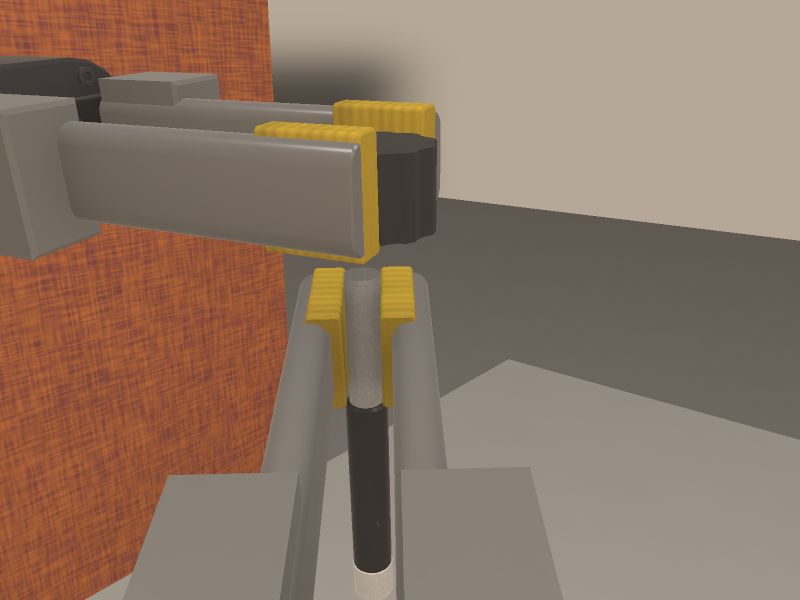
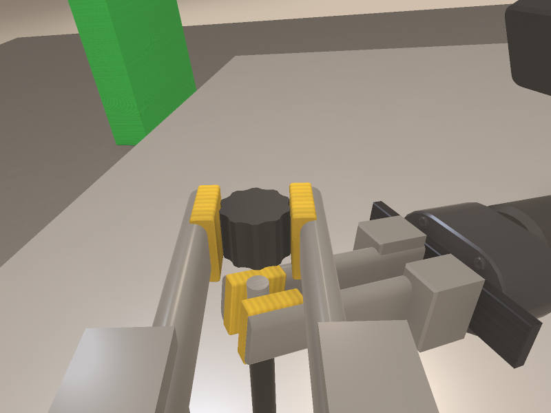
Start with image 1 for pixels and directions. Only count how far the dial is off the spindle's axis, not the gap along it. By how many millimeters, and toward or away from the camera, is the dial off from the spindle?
2.3 mm toward the camera.
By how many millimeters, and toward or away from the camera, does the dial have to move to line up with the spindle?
2.3 mm away from the camera.
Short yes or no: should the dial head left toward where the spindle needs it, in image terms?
Yes
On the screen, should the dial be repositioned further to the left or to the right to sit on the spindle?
It should be repositioned further to the left.
